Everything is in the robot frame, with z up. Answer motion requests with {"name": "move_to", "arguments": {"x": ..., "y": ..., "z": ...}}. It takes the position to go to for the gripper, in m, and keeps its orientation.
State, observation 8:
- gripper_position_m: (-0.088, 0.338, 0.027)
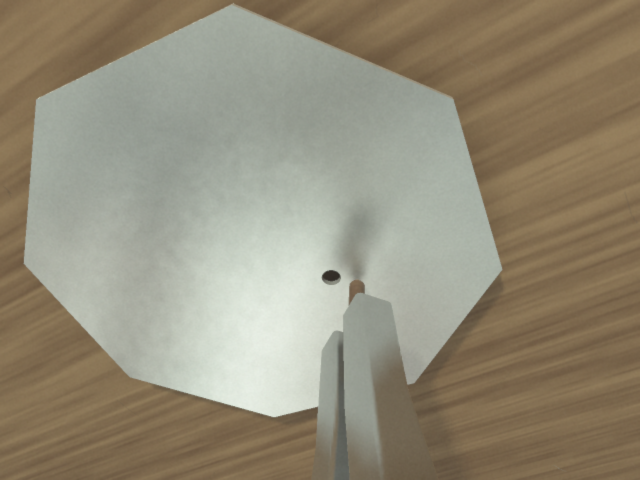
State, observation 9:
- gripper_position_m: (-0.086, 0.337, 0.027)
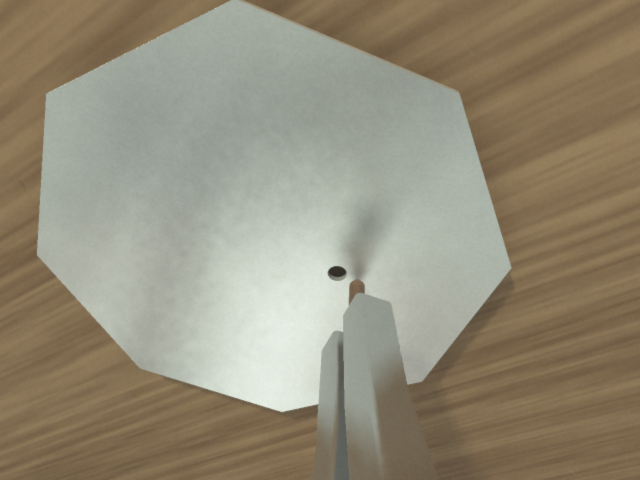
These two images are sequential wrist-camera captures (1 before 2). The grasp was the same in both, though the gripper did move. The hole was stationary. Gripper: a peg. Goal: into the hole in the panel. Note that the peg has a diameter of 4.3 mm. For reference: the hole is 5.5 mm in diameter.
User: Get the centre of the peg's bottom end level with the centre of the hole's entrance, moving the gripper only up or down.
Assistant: {"name": "move_to", "arguments": {"x": -0.086, "y": 0.337, "z": 0.027}}

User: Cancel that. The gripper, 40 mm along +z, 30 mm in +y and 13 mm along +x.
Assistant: {"name": "move_to", "arguments": {"x": -0.073, "y": 0.367, "z": 0.067}}
